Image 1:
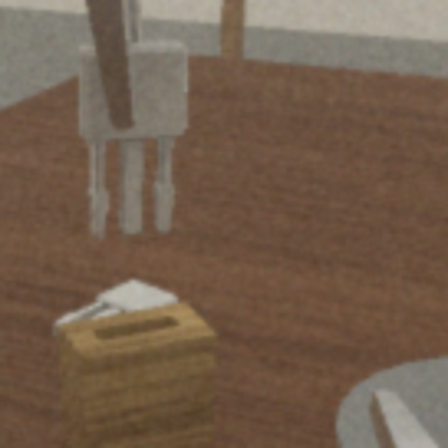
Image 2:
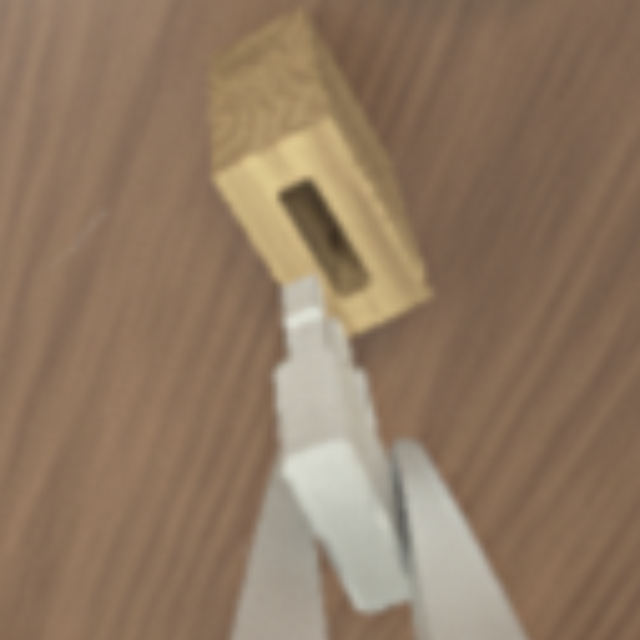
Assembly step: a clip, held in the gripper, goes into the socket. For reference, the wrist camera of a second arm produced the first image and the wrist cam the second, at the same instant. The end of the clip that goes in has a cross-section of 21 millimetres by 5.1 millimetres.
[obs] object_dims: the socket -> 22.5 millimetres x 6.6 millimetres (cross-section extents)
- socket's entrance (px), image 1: (136, 327)
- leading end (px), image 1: (130, 231)
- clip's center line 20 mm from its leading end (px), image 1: (131, 153)
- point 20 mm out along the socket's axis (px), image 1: (135, 256)
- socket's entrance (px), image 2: (325, 239)
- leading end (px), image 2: (325, 334)
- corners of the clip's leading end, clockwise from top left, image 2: (281, 287), (315, 273), (366, 379), (333, 392)
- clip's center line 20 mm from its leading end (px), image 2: (336, 411)
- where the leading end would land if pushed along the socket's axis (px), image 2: (310, 249)
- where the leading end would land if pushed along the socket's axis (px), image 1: (131, 323)
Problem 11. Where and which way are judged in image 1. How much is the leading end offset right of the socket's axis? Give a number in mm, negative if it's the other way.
-1.3
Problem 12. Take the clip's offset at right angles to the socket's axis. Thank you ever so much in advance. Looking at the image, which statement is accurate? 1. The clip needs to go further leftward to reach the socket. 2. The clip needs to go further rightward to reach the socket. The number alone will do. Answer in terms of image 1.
2
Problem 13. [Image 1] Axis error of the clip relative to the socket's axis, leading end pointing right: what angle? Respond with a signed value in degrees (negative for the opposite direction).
-1.8
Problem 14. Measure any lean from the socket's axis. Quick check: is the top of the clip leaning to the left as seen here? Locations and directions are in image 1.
No.
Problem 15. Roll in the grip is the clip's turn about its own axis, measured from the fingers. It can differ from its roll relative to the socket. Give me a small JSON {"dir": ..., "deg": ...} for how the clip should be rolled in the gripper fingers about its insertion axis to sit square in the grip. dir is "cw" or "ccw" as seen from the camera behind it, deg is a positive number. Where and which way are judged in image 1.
{"dir": "cw", "deg": 24.2}
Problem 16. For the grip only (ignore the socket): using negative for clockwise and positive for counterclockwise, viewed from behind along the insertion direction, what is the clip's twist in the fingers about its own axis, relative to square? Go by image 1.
24.2°
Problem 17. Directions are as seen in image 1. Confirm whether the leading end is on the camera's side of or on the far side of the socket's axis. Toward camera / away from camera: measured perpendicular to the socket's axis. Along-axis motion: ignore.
far side
